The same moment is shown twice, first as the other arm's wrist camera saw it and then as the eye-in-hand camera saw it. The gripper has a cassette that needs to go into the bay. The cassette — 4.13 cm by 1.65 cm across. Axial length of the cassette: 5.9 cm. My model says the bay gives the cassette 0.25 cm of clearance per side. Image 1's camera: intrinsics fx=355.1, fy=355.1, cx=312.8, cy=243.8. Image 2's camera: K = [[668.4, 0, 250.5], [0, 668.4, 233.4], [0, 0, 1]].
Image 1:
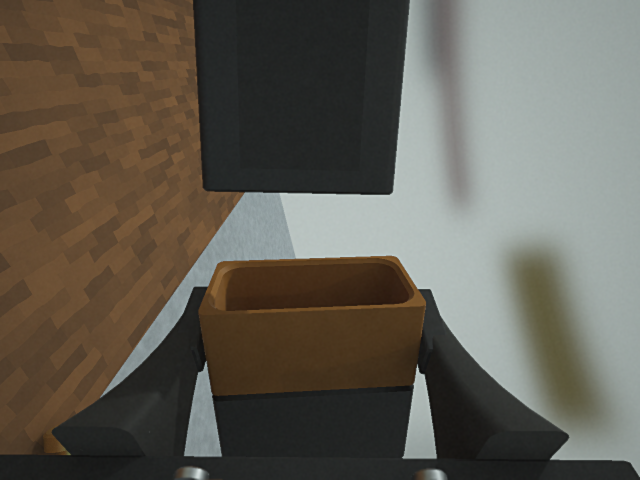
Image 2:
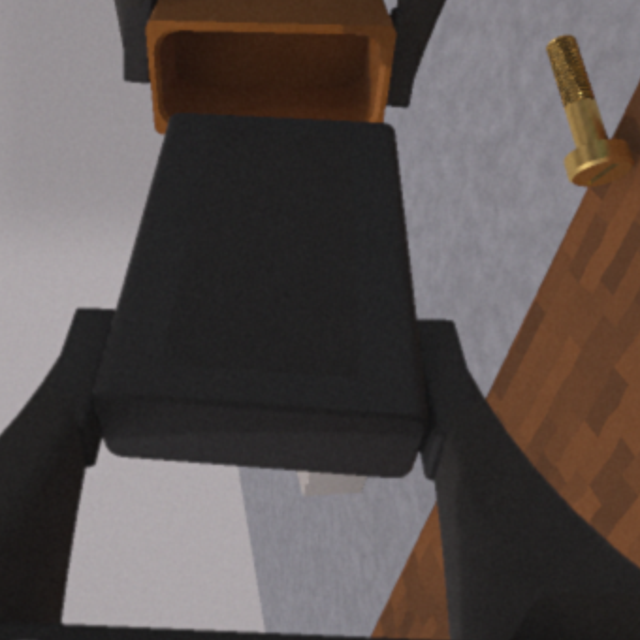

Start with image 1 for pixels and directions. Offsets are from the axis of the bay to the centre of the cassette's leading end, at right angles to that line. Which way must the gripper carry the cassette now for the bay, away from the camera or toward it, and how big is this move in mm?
Toward the camera, 3 mm.
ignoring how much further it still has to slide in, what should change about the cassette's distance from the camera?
make it closer
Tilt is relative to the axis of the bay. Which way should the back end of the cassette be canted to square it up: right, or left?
It should be canted left.
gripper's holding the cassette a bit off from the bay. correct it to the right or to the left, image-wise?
to the right
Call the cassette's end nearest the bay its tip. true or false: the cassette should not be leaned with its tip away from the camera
false
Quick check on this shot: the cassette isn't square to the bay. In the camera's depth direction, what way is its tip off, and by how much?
Toward the camera, 8.4°
